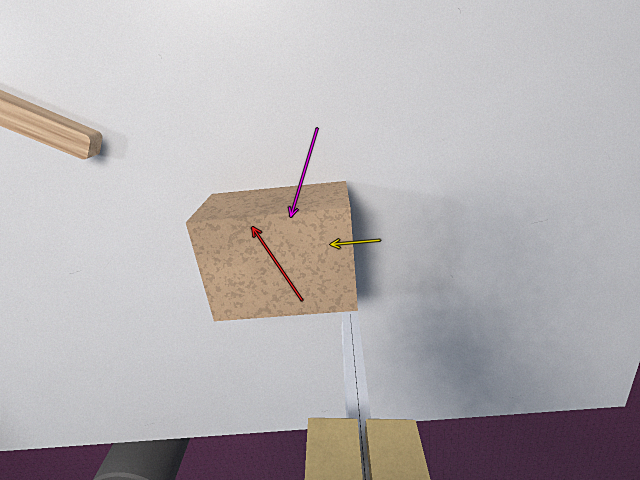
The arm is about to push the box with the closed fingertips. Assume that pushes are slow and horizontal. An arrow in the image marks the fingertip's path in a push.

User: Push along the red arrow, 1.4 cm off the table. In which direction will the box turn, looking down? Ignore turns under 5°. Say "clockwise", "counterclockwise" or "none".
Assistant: clockwise
